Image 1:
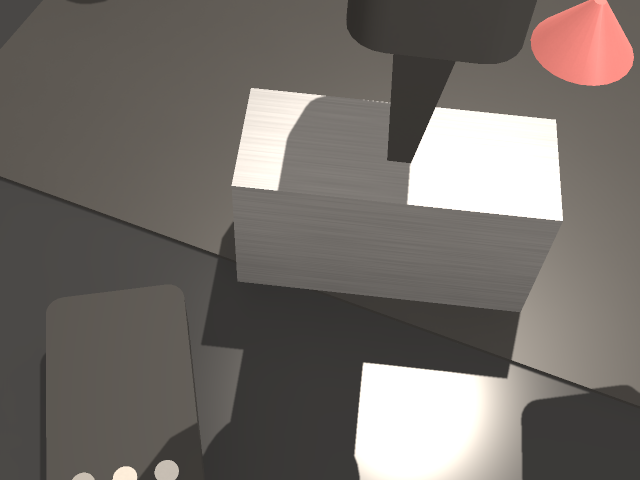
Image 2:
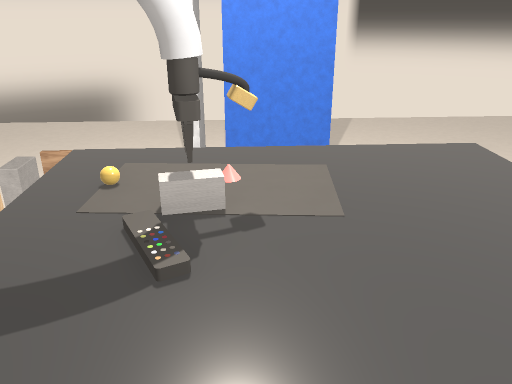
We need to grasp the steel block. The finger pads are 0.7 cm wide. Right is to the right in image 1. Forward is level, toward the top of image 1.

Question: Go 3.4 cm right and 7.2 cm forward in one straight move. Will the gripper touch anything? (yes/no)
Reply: no
